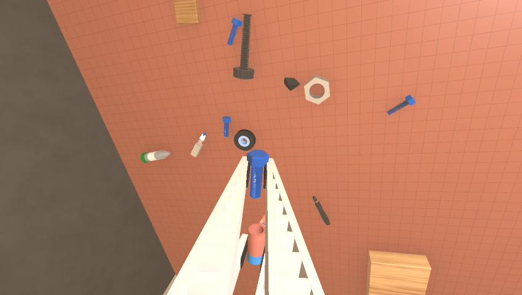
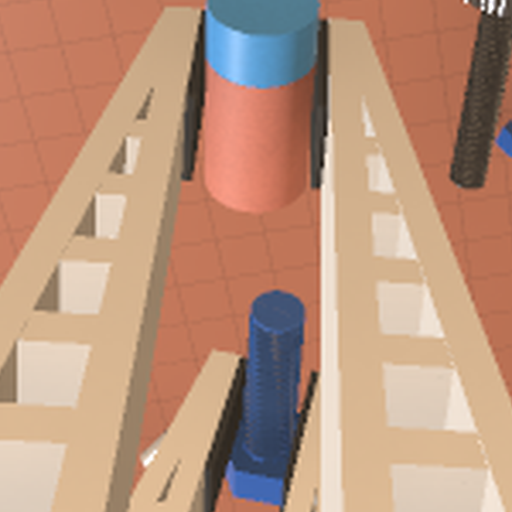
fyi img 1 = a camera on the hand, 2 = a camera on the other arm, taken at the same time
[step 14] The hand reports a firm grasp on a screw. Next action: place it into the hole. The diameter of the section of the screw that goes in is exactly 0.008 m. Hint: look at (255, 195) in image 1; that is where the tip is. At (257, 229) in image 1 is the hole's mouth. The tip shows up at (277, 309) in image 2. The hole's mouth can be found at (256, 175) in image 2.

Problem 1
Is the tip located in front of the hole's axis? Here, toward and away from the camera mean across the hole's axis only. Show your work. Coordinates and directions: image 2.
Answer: Image 2: tip at (277, 309), hole at (256, 175)
Image 1: tip at (255, 195), hole at (257, 229)
Let g be the gap along the axis, d the offset away from image 2's camera, and s the offset to the right in image 2
s ≈ 3.8 mm
In image 2 it looks 18.2 mm out along the axis: 0.73 g - 0.68 d + 0.01 s = 18.2
In image 1 it looks 22.4 mm out along the axis: 0.77 g + 0.63 d + 0.1 s = 22.4
Solving: g = 26.9 mm, d = 2.1 mm
So: No
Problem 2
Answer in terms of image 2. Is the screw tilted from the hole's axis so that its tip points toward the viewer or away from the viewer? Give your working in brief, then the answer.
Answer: Tip at (277, 309)
30 mm back along its center line: (267, 456)
If it were straight, that would be at (269, 445)
The difference has a component of 11.5 px toward the viewer
At about 5.81 px/mm, that's 11.5 / 5.81 = 2.0 mm
Its back end leans asin(2.0 / 30) = 4° that way, so its tip points away from the viewer
So: Away
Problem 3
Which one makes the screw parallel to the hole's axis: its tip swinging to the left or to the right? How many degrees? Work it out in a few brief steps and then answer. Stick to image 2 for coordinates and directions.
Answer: Tip at (277, 309)
30 mm back along its center line: (267, 456)
If it were straight, that would be at (269, 445)
The difference has a component of 2.3 px to the left
At about 6.62 px/mm, that's 2.3 / 6.62 = 0.3 mm
Its back end leans asin(0.3 / 30) = 1° that way, so its tip points to the right
So: Left, 1°
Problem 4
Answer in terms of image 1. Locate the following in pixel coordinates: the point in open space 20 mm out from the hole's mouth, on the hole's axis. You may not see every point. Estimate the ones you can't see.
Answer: (259, 206)
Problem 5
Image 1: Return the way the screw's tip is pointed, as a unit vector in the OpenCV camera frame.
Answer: [-0.07, 0.91, 0.41]
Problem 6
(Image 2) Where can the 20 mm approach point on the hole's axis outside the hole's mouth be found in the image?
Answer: (251, 285)
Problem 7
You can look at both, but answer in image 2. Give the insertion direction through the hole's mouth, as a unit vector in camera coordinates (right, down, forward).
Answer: [0.06, -0.85, -0.53]
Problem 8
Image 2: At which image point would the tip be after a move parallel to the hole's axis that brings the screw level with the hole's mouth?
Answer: (286, 165)
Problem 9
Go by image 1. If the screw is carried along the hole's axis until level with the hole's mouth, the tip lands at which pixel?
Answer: (253, 226)
